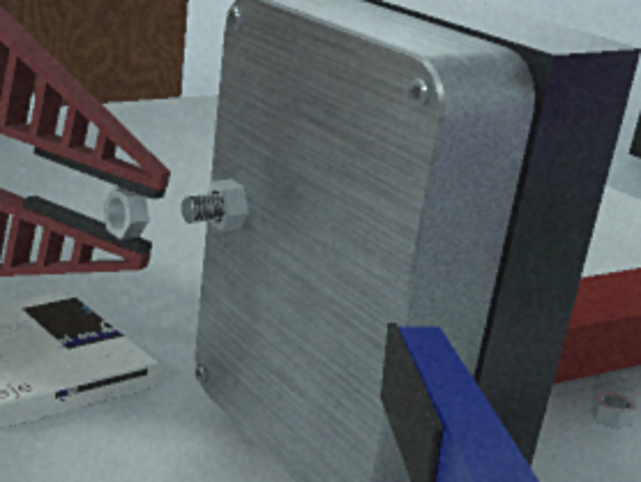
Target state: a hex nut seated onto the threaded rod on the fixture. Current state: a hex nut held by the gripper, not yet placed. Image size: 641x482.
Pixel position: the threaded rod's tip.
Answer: [187, 210]
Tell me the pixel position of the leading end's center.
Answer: [136, 211]
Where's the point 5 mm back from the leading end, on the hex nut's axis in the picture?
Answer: [117, 213]
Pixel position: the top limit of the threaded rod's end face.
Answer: [185, 196]
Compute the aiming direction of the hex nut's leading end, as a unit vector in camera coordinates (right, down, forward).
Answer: [0.83, -0.13, 0.55]
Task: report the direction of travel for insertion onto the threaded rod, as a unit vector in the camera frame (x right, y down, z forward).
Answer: [0.90, -0.16, 0.41]
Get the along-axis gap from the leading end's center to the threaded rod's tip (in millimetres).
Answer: 9.2 mm
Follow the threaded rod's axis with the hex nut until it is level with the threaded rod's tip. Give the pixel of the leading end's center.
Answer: [174, 207]
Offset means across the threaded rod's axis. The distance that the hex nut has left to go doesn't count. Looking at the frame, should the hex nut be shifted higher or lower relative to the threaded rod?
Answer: Lower
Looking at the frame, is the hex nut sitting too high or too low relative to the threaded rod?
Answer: Too high
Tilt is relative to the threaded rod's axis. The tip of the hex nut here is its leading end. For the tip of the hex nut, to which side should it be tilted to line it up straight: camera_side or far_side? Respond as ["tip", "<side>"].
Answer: ["tip", "camera_side"]
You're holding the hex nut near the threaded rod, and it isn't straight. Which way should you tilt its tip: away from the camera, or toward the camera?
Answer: toward
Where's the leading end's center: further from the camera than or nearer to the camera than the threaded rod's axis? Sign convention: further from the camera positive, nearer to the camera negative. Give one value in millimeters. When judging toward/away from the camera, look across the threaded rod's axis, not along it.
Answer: 5.9
